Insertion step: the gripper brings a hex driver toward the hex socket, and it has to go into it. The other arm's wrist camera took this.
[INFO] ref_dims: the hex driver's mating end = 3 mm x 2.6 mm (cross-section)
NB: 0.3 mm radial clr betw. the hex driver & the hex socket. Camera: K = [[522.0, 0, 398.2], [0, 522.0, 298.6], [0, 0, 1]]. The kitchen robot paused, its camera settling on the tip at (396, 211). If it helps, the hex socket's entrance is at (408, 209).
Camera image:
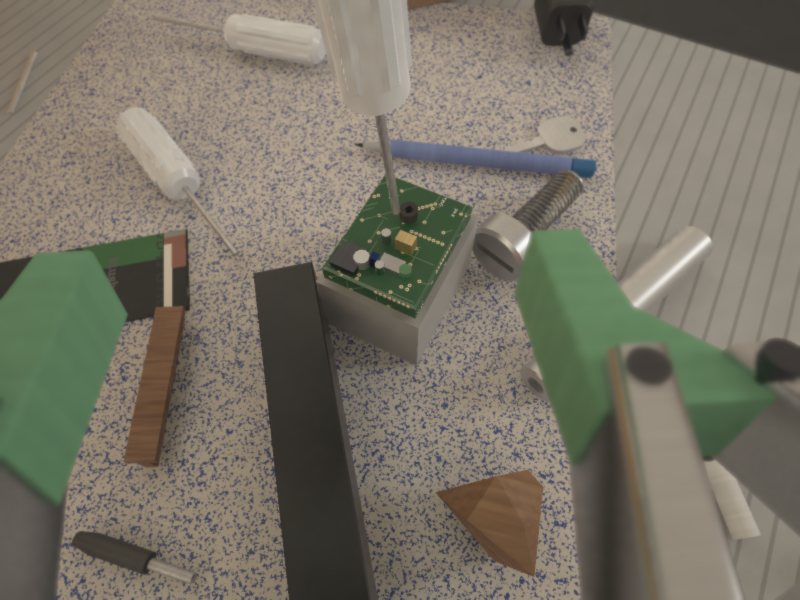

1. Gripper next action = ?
Swing the hex driver's back end 4.9 deg right, pivoting on its tip. Turn it 4.5 deg counterclockwise, as seen from its back end. Move the hex driver 4.7 mm right and 7.5 mm to the far side. Then push it straight in.
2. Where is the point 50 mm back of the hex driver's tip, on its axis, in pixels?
(377, 101)
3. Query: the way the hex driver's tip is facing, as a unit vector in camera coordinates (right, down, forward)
[0.10, 0.47, 0.88]
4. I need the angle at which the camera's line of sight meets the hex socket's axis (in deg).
37.8 deg
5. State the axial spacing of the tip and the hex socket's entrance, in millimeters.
8.2 mm
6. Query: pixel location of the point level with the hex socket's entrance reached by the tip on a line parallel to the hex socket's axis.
(396, 225)
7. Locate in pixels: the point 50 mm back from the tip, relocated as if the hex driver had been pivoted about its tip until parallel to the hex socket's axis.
(392, 100)
